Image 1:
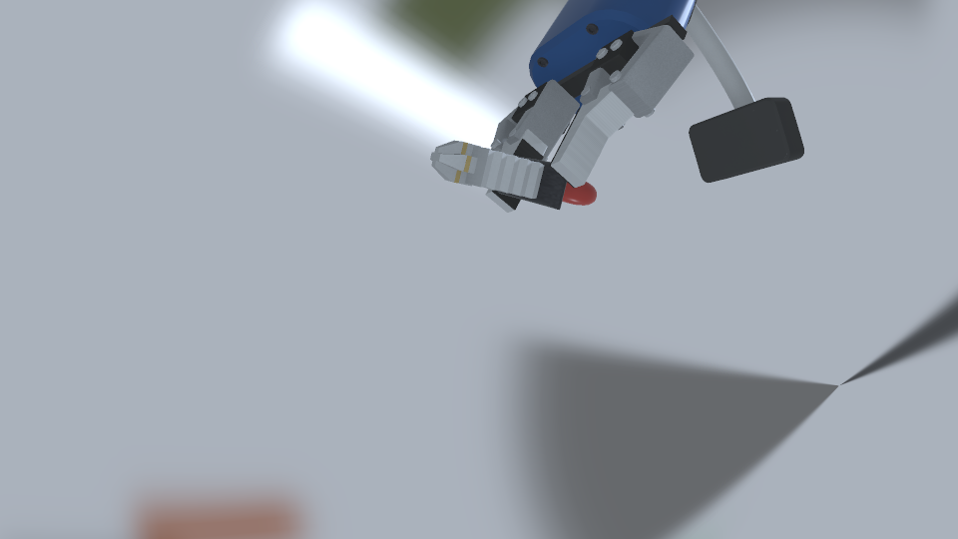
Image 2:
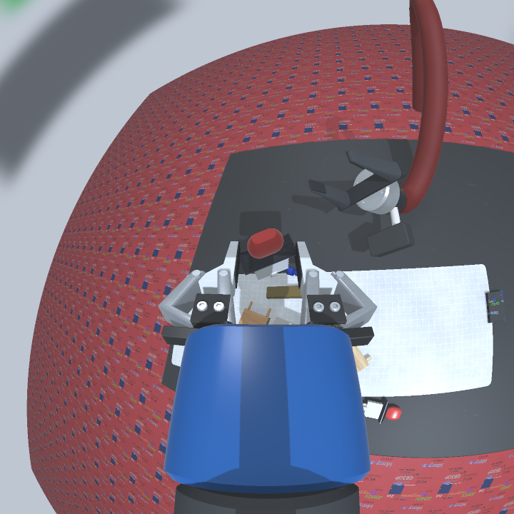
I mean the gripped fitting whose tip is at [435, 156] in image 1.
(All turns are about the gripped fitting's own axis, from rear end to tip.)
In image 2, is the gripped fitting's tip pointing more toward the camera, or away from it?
Away

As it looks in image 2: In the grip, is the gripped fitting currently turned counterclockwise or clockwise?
Counterclockwise

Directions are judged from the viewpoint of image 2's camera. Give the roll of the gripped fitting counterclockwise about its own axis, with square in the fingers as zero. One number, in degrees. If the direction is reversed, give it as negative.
22

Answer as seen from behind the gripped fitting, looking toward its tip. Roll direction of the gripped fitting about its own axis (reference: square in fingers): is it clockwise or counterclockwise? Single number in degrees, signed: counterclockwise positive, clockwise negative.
22

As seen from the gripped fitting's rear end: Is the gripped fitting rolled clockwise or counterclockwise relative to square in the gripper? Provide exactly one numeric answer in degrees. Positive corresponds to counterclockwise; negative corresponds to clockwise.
22
